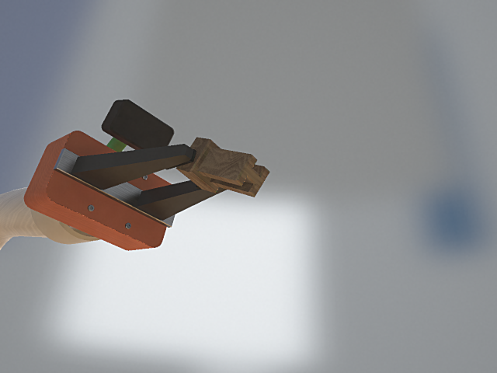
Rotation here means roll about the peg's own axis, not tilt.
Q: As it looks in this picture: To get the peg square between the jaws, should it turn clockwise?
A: no

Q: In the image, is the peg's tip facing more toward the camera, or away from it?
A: toward

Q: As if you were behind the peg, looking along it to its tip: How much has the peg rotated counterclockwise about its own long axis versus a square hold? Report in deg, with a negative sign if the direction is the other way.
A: 6.1
